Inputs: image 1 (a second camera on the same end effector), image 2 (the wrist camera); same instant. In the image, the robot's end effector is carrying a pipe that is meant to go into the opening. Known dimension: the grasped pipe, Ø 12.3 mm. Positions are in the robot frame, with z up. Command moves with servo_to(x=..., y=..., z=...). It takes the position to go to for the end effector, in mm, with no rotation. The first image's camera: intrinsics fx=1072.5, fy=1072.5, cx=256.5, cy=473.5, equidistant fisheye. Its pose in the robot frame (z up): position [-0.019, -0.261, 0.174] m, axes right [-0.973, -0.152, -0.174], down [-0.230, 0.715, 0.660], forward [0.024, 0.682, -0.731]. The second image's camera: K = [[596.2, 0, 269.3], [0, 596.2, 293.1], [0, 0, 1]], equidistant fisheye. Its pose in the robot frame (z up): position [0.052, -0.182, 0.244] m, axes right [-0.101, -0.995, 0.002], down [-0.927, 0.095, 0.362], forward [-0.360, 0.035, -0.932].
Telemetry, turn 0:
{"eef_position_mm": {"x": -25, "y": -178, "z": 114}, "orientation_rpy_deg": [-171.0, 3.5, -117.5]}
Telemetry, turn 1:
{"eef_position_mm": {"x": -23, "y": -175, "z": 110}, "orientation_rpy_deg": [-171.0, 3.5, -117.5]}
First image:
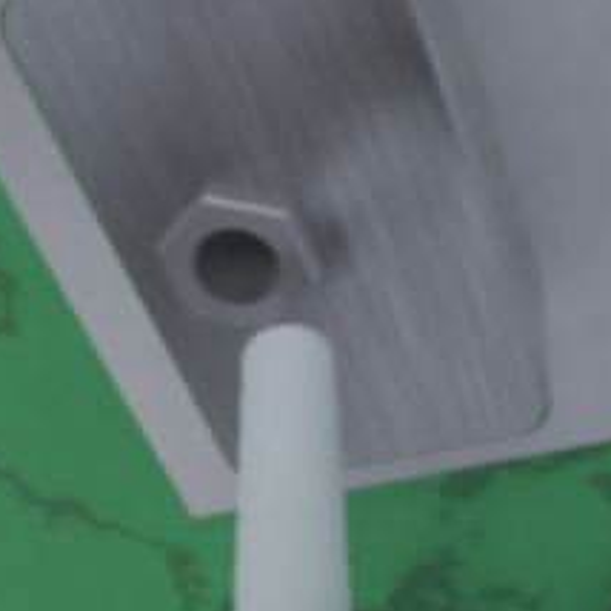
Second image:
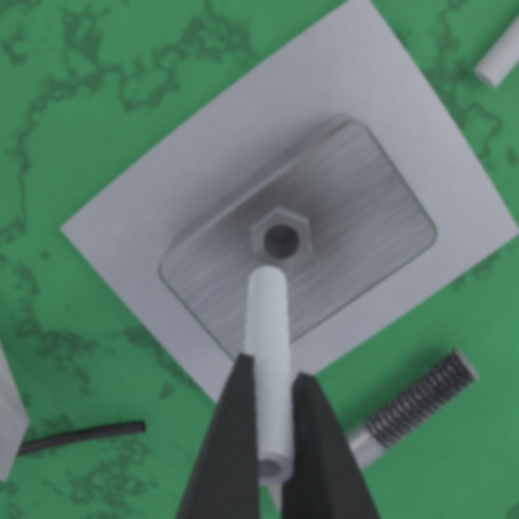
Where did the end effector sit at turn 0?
{"x": -25, "y": -178, "z": 114}
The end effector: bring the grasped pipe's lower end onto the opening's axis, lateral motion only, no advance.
servo_to(x=-13, y=-181, z=110)
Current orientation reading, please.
[-171.0, 3.5, -117.5]
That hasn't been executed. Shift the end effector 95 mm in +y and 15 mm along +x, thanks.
servo_to(x=-8, y=-80, z=110)
